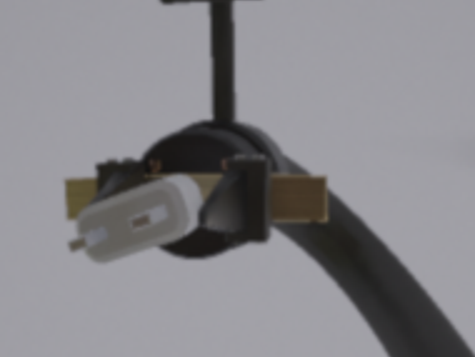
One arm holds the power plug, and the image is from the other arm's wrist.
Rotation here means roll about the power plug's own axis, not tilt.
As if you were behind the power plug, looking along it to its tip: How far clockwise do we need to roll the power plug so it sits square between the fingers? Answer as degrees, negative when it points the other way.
-18

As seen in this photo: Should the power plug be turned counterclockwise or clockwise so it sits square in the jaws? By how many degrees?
Clockwise, 18°

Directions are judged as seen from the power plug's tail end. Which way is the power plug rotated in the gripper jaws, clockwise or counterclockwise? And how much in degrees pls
Clockwise, 18°
